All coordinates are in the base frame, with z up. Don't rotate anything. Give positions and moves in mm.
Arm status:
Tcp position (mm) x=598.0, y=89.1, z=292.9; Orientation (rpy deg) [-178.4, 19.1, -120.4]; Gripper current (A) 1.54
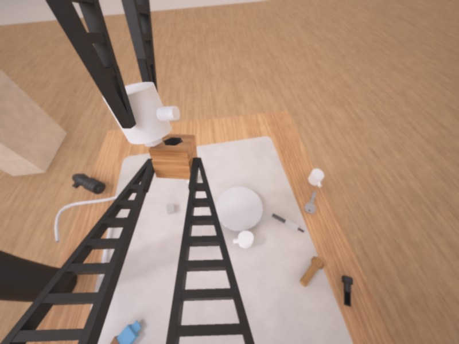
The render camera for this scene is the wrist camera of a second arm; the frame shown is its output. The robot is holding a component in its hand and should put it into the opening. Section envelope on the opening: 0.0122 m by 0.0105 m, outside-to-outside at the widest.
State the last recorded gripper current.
1.54 A
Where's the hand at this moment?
x=598.0, y=89.1, z=292.9
